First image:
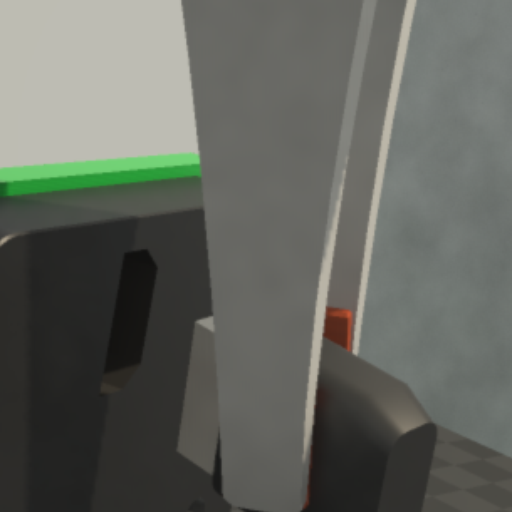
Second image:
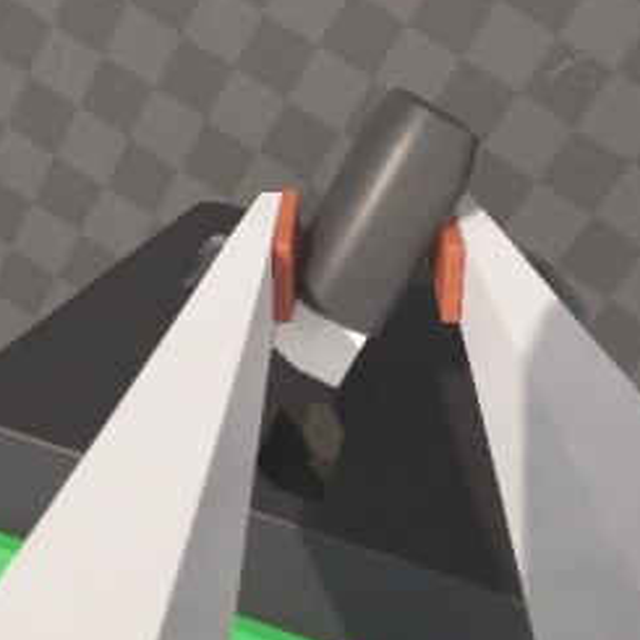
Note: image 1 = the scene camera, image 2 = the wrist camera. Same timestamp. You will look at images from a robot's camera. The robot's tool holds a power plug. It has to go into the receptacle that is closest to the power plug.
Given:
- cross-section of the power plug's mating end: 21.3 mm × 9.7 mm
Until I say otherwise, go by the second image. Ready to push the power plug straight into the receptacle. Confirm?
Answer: Not yet. Tilt the power plug's rear end 15° left and 5° towards the camera, pivoting on its tip. Turn it 11° clockwise, as seen from its rear end. Move the power plug 3.2 mm right and 6.1 mm towards the camera. Then push it straight in.
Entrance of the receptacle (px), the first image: (130, 320)
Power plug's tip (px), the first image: (209, 378)
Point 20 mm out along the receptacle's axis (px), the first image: (247, 359)
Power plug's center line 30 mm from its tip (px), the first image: (361, 474)
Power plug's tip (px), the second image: (305, 338)
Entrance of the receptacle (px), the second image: (302, 443)
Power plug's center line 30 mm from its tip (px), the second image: (408, 156)
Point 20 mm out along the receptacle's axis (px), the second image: (335, 316)
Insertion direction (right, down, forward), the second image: [-0.23, 0.93, 0.27]
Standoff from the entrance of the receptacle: 12.5 mm
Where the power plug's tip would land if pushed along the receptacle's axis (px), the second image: (286, 413)
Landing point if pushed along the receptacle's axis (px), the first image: (138, 353)
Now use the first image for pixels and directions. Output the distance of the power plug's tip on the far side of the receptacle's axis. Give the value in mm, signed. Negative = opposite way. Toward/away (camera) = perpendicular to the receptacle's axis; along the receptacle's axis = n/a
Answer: +5.4
